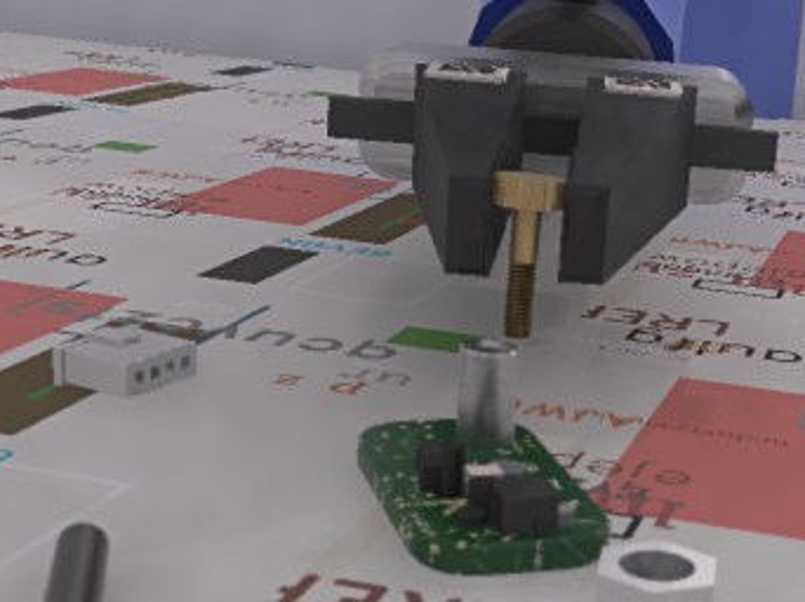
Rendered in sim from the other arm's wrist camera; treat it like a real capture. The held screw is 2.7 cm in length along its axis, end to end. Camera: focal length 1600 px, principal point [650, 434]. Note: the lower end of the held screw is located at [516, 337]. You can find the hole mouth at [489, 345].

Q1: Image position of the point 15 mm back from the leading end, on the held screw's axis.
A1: [524, 250]
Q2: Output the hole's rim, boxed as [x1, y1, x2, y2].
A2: [473, 341, 505, 350]
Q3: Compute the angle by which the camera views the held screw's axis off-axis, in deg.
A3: 77.8
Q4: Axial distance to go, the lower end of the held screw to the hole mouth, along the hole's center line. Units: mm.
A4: 0.3 mm
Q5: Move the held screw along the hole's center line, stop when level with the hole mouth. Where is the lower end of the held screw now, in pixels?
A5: [516, 339]
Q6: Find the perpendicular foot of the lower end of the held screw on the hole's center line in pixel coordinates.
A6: [489, 344]
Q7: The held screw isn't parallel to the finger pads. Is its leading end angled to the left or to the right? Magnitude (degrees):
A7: 1.7° left
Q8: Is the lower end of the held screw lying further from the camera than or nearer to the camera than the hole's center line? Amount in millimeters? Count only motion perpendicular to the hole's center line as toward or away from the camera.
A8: 5.1 mm further
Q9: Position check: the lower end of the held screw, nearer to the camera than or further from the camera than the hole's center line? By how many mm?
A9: 5.1 mm further
